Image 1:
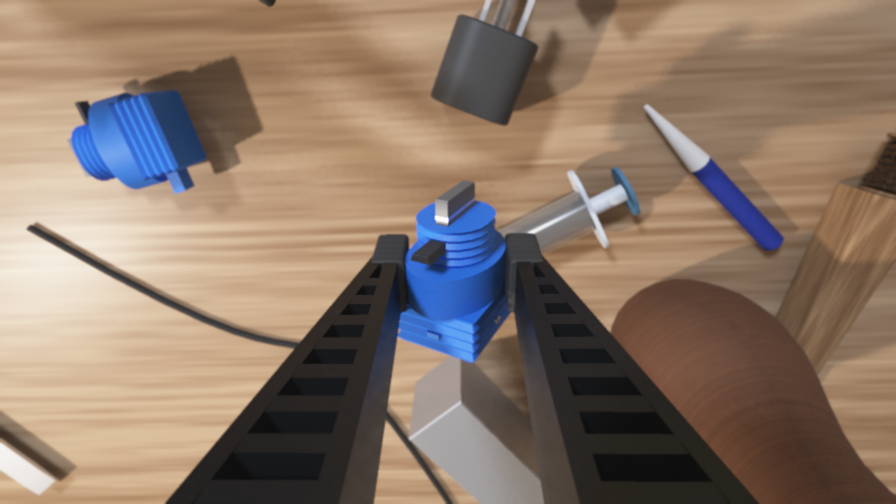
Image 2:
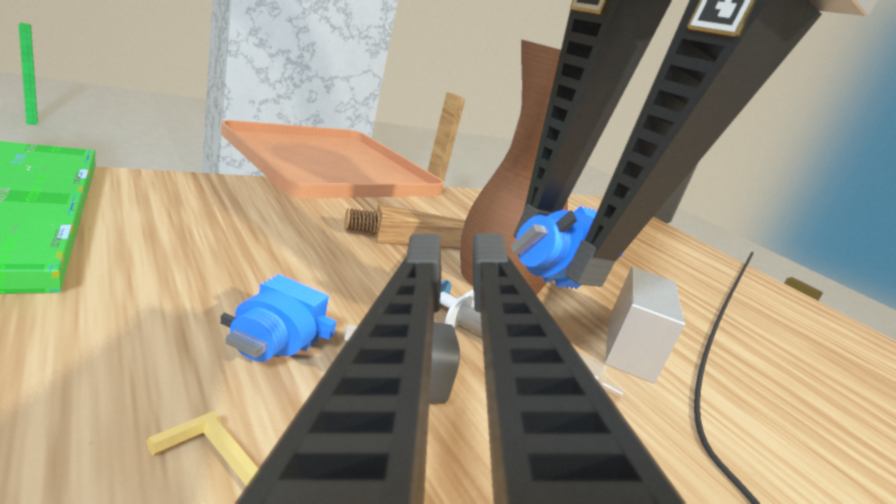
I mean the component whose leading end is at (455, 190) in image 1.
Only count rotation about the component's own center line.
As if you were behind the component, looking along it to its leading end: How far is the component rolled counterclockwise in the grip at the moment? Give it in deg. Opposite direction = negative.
28
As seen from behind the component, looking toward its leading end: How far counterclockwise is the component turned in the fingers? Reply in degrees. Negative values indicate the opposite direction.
28
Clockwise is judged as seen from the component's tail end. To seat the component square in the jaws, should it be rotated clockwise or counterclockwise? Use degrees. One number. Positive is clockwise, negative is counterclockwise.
28
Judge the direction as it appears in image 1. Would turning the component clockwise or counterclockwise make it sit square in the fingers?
Counterclockwise
